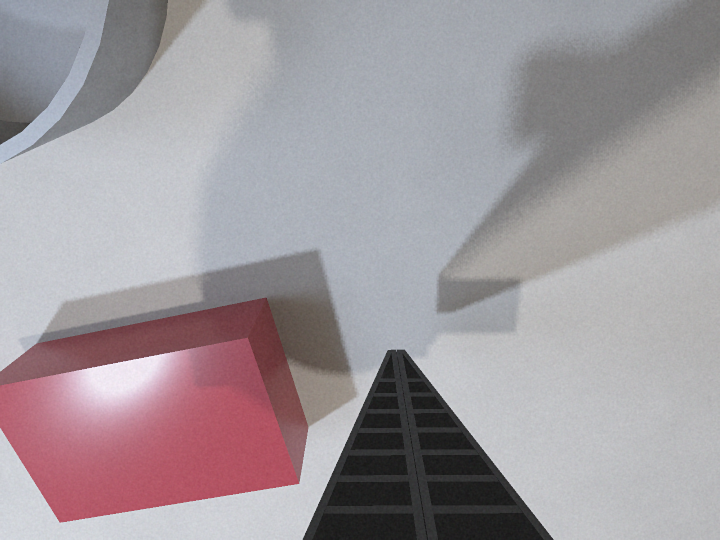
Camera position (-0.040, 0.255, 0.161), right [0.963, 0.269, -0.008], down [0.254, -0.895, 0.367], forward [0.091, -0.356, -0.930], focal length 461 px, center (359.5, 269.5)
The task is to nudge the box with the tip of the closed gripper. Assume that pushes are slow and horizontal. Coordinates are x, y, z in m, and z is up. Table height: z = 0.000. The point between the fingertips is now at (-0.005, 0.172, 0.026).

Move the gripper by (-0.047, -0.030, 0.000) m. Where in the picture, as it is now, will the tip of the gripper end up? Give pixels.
(244, 407)

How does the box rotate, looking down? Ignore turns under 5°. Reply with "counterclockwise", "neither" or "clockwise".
neither

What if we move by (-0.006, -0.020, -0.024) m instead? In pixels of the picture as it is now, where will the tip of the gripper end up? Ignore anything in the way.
(363, 371)

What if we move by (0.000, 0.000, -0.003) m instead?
(395, 363)

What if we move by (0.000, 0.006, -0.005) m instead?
(400, 346)
